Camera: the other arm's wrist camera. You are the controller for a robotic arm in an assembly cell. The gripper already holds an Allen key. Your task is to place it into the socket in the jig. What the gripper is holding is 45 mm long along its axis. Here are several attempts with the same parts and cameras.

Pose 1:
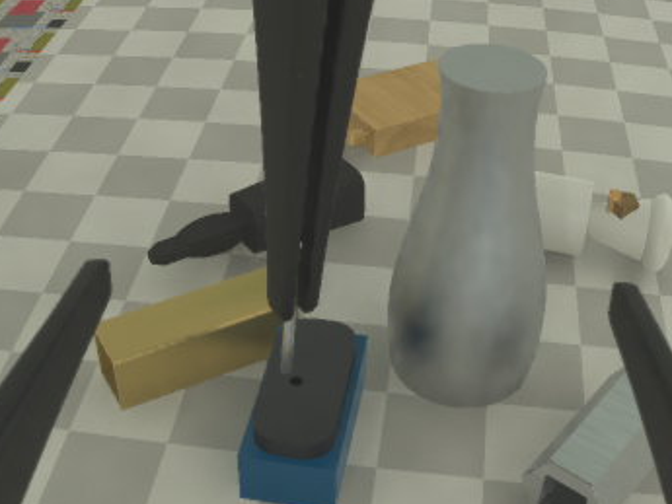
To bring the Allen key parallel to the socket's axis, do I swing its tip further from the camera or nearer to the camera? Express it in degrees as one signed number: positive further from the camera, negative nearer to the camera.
-1
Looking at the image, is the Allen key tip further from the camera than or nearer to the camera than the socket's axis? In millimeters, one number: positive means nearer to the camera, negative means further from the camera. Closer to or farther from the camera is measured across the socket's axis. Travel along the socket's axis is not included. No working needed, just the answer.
1.7
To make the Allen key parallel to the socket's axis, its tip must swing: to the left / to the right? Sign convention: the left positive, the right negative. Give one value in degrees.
-4
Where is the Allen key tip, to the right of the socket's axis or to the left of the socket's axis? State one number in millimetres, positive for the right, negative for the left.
-2.7
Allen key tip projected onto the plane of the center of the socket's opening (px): [286, 385]
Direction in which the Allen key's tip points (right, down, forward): [-0.01, 0.74, 0.68]
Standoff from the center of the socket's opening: 5.5 mm

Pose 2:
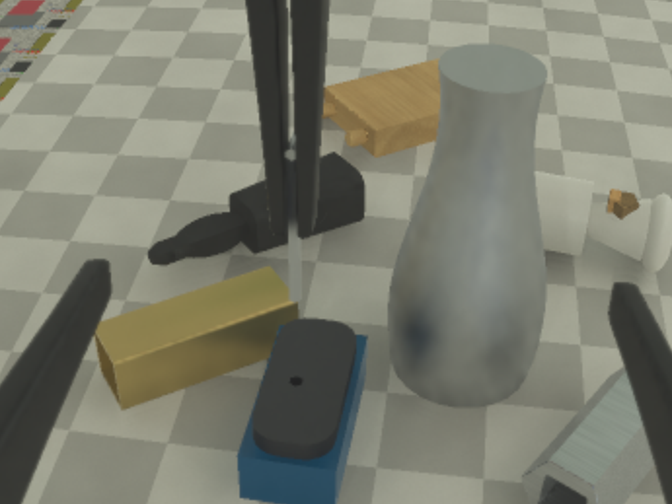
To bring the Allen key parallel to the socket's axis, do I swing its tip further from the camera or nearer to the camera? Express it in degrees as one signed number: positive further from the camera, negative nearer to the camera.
0
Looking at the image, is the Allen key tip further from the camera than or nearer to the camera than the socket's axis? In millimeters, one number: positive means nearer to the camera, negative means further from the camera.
0.0
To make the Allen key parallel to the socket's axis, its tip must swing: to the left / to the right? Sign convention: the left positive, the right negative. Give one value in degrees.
0
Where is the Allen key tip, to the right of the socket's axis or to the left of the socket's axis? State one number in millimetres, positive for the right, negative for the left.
0.0
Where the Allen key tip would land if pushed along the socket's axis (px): [296, 381]
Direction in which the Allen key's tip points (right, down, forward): [0.05, 0.75, 0.66]
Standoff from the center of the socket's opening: 28.5 mm

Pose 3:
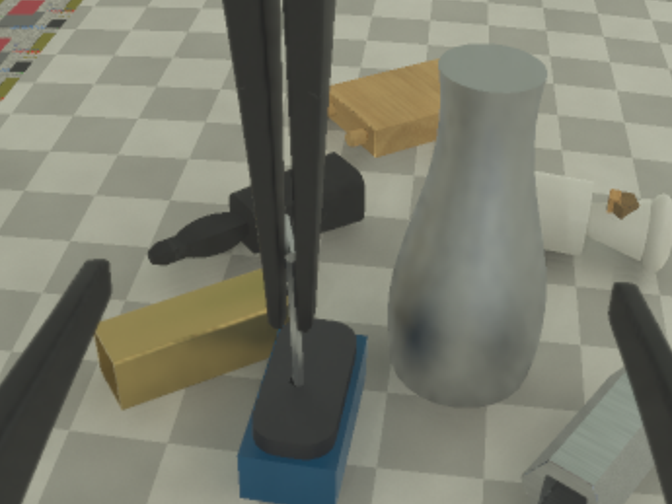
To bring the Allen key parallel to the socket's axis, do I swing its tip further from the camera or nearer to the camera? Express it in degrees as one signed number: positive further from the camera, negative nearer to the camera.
0
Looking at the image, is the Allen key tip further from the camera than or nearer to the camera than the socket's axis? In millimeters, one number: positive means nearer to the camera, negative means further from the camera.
1.0
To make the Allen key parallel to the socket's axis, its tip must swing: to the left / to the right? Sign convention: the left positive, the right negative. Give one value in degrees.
2
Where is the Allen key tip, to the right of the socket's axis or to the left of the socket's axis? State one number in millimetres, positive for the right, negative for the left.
0.7
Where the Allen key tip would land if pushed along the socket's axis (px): [298, 383]
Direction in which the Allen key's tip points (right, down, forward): [0.09, 0.76, 0.65]
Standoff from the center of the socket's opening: 0.2 mm

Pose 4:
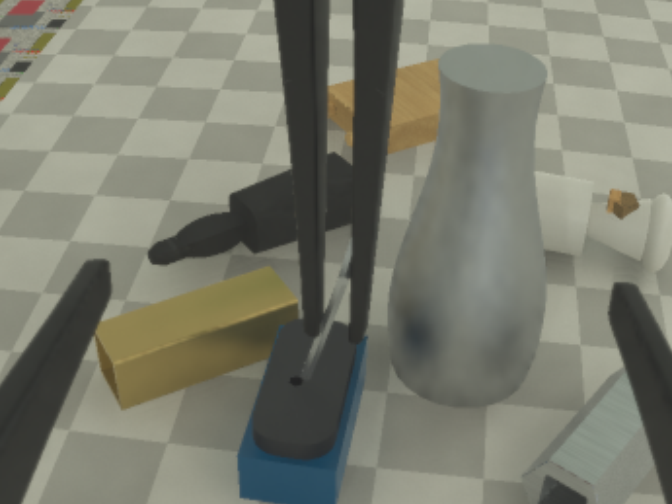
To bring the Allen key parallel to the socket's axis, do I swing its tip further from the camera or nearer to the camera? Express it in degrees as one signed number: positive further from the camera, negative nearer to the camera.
-13
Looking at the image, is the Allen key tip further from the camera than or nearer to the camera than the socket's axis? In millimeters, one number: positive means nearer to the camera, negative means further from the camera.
1.2
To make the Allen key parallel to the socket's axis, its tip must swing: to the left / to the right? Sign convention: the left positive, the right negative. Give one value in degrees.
-12
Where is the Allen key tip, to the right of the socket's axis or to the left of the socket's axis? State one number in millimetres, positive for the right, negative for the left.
2.5
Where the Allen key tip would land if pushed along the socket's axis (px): [305, 384]
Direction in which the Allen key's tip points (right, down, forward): [-0.16, 0.58, 0.80]
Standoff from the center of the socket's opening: 2.9 mm

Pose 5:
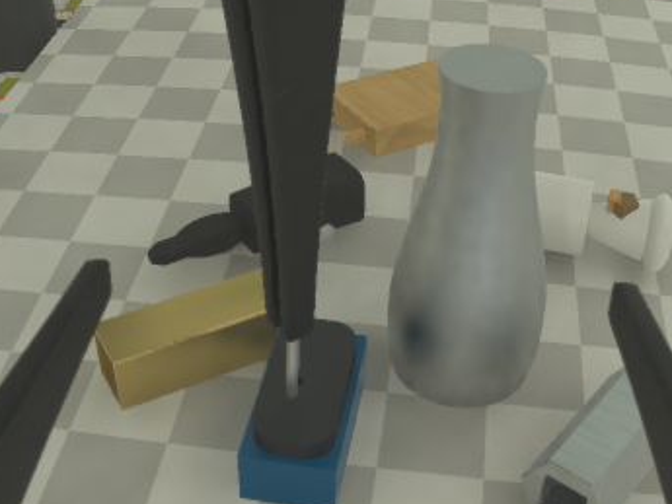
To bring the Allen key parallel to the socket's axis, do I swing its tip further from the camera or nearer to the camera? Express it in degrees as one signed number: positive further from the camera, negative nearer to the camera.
3
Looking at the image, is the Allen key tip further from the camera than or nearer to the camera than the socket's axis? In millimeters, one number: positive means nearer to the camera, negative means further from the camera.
8.2
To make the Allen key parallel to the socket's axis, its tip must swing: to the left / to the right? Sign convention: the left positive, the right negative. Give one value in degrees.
-1
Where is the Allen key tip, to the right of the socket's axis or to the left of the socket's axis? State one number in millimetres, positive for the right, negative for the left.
-1.2
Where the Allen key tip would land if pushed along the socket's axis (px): [292, 403]
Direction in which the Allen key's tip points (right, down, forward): [0.02, 0.79, 0.61]
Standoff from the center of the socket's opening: 3.0 mm

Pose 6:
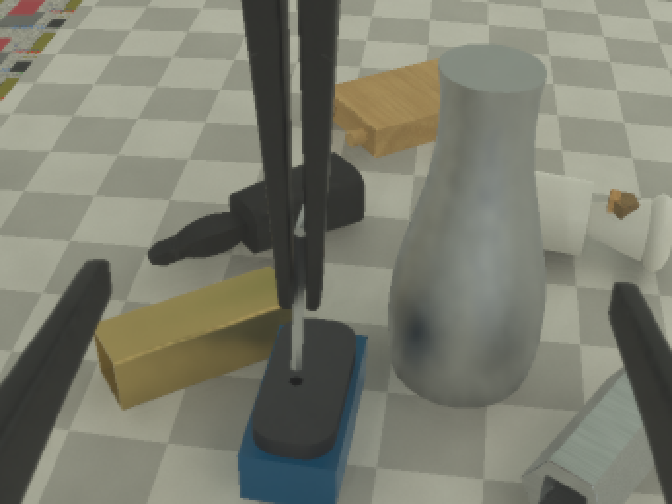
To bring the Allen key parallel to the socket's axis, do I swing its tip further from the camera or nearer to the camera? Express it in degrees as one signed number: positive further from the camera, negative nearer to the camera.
3
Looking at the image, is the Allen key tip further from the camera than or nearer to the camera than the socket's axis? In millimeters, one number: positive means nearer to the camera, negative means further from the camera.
3.0
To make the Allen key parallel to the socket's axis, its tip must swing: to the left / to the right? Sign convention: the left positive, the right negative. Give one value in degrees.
-2
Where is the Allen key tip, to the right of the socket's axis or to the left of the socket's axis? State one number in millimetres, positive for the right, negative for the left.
0.2
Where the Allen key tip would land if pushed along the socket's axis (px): [297, 388]
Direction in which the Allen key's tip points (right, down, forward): [0.01, 0.78, 0.62]
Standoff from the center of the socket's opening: 7.8 mm
